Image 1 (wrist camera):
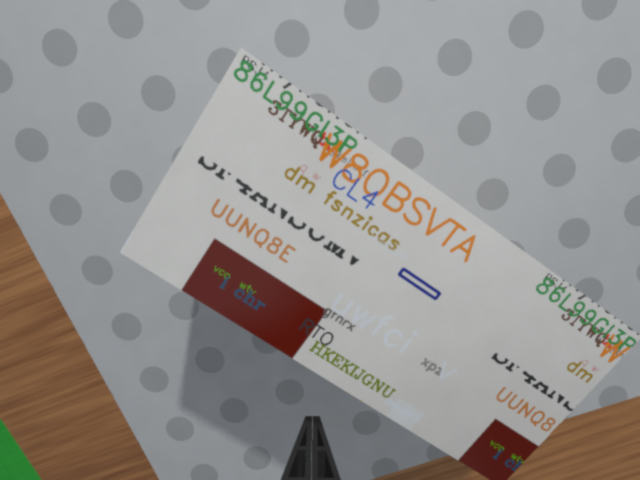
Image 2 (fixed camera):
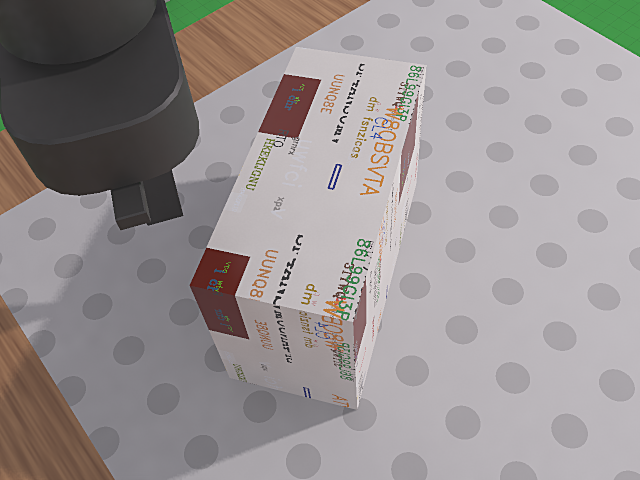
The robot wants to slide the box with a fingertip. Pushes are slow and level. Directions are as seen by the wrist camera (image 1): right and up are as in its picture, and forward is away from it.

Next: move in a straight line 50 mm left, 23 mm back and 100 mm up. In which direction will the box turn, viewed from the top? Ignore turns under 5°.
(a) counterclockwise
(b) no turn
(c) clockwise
c
